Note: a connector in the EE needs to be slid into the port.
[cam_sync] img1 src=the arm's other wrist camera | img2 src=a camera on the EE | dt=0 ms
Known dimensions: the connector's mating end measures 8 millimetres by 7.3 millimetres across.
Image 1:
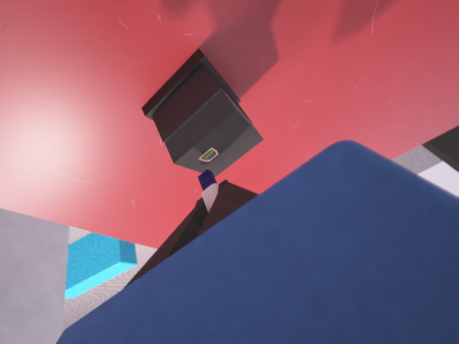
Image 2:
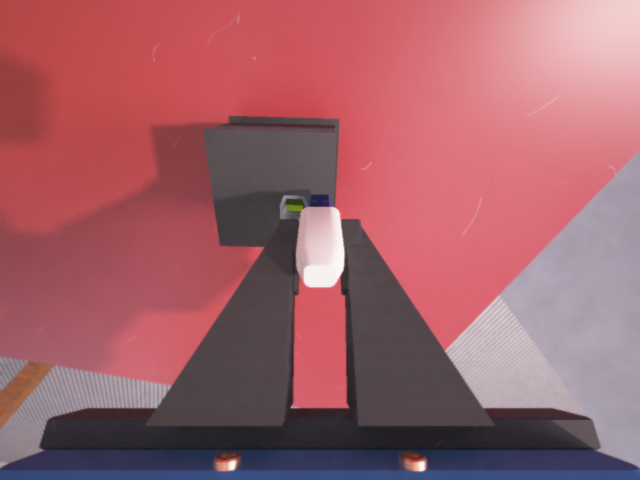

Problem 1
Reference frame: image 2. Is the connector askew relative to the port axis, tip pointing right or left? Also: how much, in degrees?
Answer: 2° left
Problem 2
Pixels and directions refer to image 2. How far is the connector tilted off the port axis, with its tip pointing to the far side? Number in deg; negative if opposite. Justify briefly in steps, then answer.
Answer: Tip at (320, 203)
30 mm back along its center line: (320, 256)
If it were straight, that would be at (319, 240)
The difference has a component of 16.1 px to the far side
At about 3.52 px/mm, that's 16.1 / 3.52 = 4.6 mm
Its tail end leans asin(4.6 / 30) = 9° that way, so its tip points to the near side
Answer: -9
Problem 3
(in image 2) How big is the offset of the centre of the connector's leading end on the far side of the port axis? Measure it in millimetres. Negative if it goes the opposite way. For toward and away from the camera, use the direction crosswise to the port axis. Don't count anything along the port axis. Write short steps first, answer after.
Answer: Image 2: tip at (320, 203), port at (294, 208)
Image 1: tip at (206, 174), port at (209, 155)
Let g be the gap along the axis, d the offset away from image 2's camera, and s the offset to the right in image 2
s ≈ 8.9 mm
In image 2 it looks -4.1 mm out along the axis: 0.33 g + 0.93 d - 0.12 s = -4.1
In image 1 it looks 9.2 mm out along the axis: 0.85 g - 0.51 d + 0.12 s = 9.2
Solving: g = 6.3 mm, d = -5.5 mm
Answer: -5.5
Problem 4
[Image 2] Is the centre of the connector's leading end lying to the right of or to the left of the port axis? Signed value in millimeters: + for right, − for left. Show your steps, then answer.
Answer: Tip at (320, 203), port at (294, 208)
Gap along the axis ≈ 6.3 mm
Pushed straight in, it lands at (320, 198)
Its miss has a component of 24.0 px right
Scale that way ≈ 2.7 px/mm
Offset = 24.0 / 2.7 = 8.9 mm
Answer: 8.9
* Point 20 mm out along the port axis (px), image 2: (288, 229)
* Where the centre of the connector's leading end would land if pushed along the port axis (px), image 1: (202, 166)
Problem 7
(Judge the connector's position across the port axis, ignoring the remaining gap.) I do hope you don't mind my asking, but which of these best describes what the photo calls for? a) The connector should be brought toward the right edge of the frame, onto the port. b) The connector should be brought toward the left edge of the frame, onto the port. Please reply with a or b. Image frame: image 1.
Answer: a
